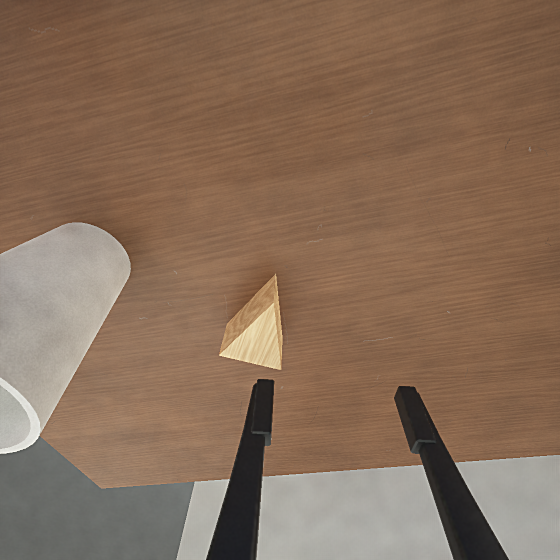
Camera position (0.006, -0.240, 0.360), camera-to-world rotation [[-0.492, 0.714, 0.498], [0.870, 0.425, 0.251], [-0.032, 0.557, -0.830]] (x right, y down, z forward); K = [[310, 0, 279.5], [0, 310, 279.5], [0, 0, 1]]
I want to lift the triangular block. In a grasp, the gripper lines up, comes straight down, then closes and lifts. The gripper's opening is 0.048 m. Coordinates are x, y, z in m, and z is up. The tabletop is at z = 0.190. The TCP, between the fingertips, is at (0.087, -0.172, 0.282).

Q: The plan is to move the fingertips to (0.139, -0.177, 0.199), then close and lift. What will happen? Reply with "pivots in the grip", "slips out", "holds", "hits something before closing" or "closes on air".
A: hits something before closing

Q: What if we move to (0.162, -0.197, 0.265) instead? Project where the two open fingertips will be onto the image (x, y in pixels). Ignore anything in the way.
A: (168, 420) and (256, 424)

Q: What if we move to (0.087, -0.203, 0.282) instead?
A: (200, 357) and (330, 363)
